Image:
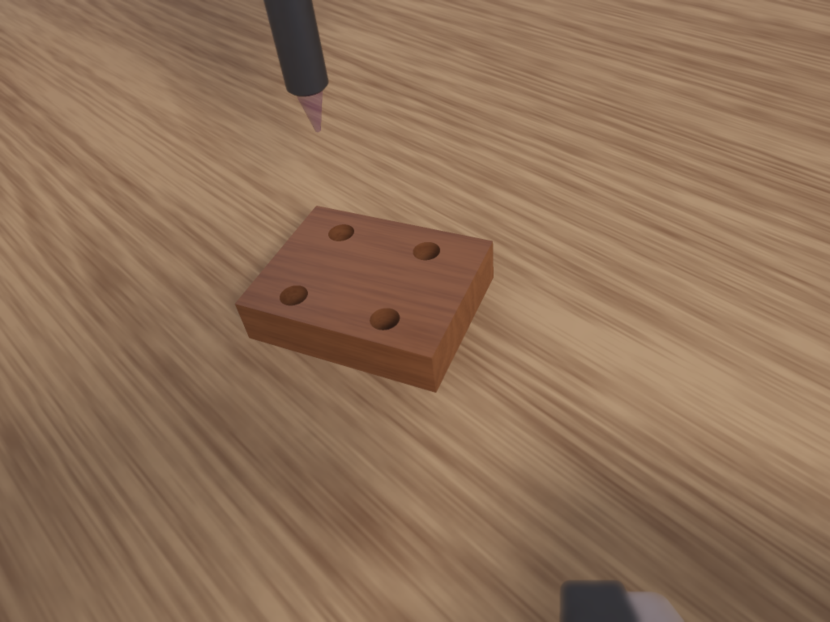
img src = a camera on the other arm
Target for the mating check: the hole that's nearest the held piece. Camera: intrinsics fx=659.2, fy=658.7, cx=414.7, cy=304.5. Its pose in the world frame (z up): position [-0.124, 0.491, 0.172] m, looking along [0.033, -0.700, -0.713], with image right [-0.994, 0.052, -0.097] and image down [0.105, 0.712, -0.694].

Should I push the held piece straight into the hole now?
Yes. It's lined up and straight, so slide it straight in.
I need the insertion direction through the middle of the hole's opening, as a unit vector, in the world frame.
[0.00, 0.00, -1.00]
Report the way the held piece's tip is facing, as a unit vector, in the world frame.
[0.00, 0.00, -1.00]
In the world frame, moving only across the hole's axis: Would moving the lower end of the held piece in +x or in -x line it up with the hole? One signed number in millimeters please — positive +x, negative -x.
0.0
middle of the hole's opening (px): [341, 232]
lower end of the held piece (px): [318, 130]
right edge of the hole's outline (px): [354, 229]
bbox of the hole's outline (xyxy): [328, 224, 354, 241]
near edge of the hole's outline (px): [343, 240]
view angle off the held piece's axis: 61°
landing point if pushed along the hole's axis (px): [341, 232]
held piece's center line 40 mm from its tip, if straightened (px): [289, 6]
